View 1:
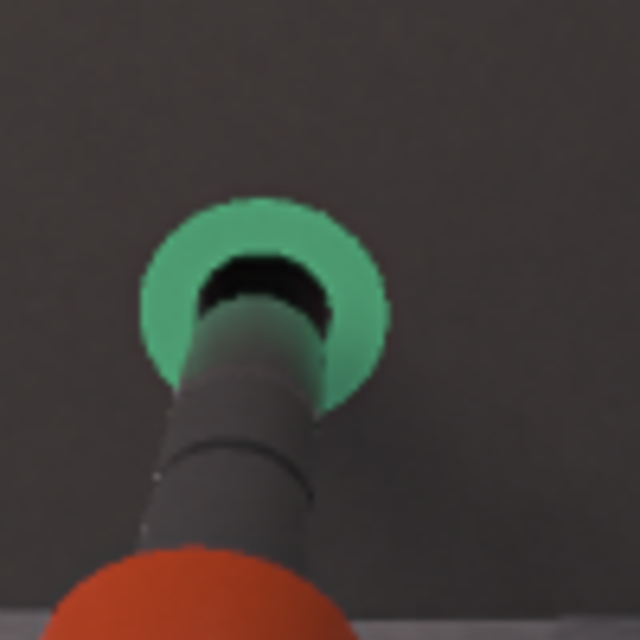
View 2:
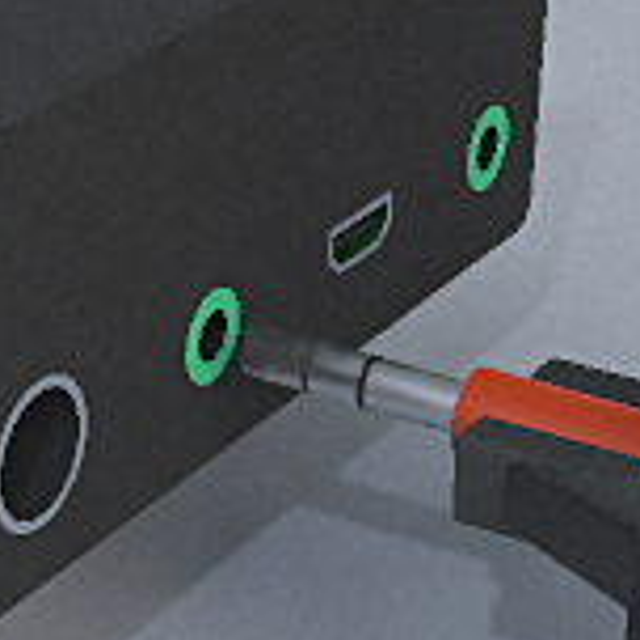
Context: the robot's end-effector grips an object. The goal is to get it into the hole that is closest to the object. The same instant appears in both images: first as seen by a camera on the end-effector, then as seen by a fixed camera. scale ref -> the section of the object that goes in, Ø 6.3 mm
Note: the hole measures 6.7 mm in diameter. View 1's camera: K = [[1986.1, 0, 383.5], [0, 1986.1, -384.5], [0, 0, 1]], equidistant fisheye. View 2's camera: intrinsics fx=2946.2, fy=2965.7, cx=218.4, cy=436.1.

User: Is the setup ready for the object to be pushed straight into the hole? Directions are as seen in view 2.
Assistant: Yes. It's lined up and straight, so slide it straight in.
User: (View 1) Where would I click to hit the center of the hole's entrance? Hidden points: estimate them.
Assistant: (263, 314)
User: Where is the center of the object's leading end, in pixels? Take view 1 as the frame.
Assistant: (256, 352)
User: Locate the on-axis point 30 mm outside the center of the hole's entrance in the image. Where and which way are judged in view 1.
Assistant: (213, 618)
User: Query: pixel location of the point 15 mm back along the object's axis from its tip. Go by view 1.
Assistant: (234, 494)
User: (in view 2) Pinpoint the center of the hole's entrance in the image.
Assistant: (212, 336)
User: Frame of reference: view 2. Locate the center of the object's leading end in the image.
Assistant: (248, 346)
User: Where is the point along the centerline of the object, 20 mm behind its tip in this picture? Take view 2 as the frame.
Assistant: (395, 389)
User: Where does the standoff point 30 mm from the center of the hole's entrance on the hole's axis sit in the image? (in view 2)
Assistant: (433, 400)
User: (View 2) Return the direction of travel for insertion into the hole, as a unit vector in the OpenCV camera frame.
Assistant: [-0.85, -0.26, 0.45]
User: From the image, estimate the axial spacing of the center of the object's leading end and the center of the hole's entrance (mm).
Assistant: 5.0
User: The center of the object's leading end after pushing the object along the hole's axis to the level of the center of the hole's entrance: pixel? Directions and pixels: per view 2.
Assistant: (212, 336)
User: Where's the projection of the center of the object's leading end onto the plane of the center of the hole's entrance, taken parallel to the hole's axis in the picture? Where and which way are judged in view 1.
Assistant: (263, 314)
